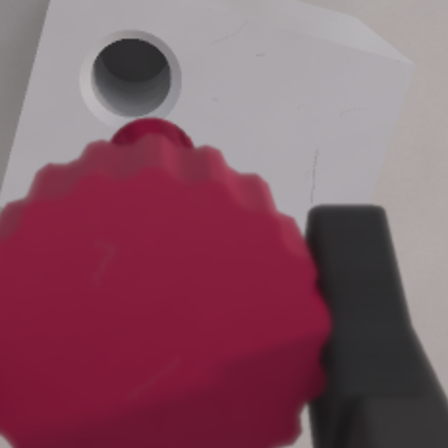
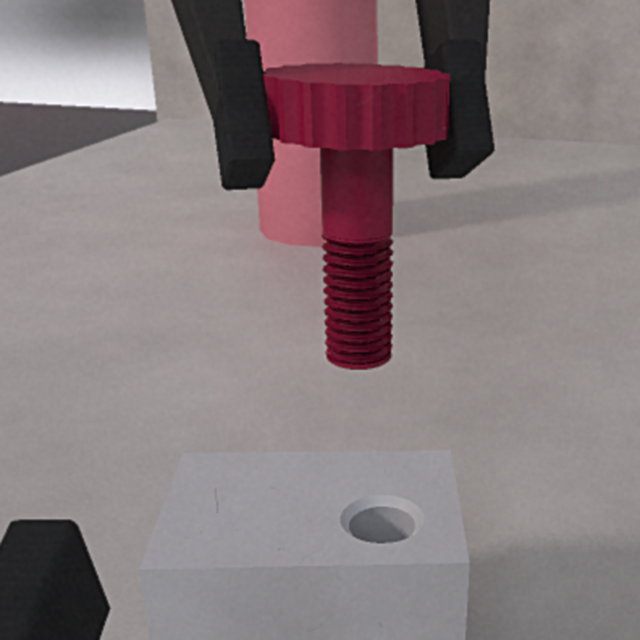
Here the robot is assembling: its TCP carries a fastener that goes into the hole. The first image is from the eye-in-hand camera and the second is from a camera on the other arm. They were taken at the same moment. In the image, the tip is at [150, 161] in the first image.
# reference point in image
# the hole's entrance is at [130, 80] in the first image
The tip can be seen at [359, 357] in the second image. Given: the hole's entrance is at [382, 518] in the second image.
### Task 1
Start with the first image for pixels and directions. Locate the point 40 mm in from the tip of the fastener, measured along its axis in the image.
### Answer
[145, 303]
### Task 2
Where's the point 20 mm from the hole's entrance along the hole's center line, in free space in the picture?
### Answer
[126, 112]
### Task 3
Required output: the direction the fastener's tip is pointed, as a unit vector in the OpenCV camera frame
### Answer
[0.00, -0.20, 0.98]
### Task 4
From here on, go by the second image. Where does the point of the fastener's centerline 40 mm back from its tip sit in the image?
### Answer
[356, 124]
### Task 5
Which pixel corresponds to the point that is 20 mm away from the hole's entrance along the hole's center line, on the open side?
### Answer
[382, 427]
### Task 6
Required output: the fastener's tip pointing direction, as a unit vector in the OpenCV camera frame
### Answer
[-0.03, 0.90, 0.44]
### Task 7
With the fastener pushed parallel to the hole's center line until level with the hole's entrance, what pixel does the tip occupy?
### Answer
[361, 513]
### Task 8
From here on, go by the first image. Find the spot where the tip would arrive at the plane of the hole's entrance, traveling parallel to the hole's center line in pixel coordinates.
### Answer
[152, 98]
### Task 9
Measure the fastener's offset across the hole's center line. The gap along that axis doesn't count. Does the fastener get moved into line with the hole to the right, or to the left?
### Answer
left
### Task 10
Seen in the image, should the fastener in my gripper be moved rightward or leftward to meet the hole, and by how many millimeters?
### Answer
Leftward, 3 mm
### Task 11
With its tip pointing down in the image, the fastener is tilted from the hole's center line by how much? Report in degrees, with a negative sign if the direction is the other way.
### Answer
0.0
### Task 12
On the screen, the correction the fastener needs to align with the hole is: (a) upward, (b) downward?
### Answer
(a) upward
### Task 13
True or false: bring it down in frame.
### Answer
False
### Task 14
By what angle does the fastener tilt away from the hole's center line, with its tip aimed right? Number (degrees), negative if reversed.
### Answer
0.0
